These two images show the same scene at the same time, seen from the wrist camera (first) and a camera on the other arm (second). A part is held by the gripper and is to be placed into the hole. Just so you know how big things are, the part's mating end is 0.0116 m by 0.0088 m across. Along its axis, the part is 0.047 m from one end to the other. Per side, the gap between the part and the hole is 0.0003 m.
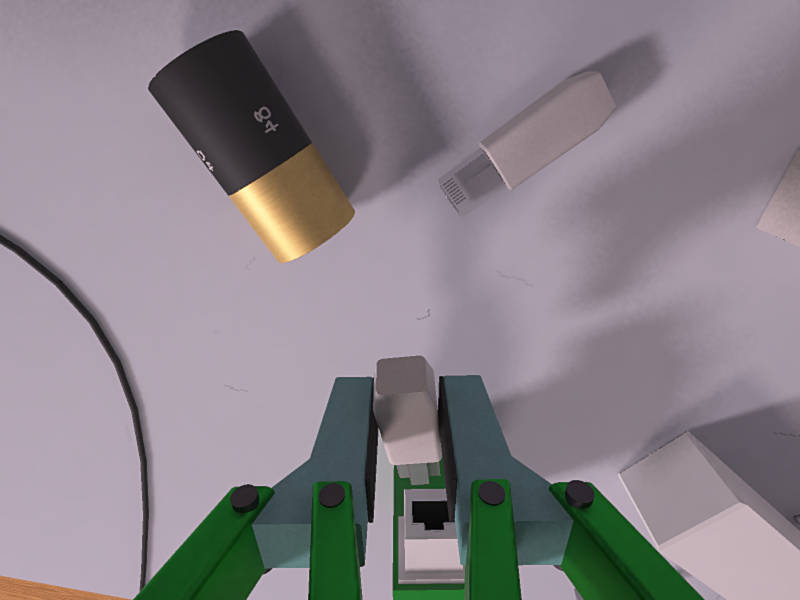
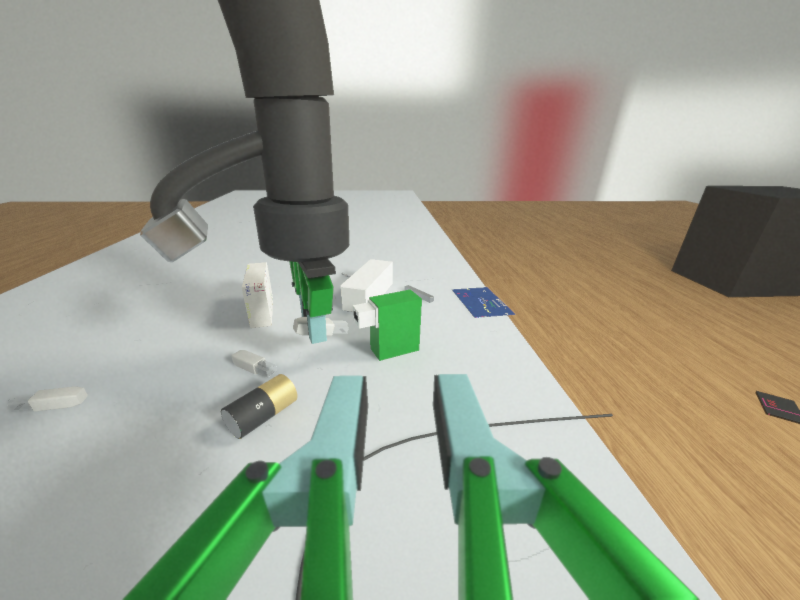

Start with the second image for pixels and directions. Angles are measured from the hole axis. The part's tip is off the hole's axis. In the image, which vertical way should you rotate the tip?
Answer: Up
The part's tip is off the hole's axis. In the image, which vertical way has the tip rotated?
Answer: Down
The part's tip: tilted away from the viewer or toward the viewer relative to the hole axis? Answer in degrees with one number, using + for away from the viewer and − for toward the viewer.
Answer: +14
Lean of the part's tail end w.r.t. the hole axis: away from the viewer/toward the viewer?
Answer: toward
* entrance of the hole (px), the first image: (432, 511)
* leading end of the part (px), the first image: (419, 465)
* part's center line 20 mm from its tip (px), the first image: (413, 433)
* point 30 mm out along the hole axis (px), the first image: (435, 436)
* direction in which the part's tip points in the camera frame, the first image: [0.12, 0.69, 0.72]
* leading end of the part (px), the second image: (345, 327)
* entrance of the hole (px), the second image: (355, 316)
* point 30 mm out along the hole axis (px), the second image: (324, 323)
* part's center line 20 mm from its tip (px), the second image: (325, 326)
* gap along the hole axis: 11.5 mm
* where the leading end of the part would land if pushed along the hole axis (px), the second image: (357, 324)
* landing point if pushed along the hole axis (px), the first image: (419, 492)
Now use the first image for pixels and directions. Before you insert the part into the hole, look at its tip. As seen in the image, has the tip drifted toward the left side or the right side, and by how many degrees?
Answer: The right side, 5 degrees
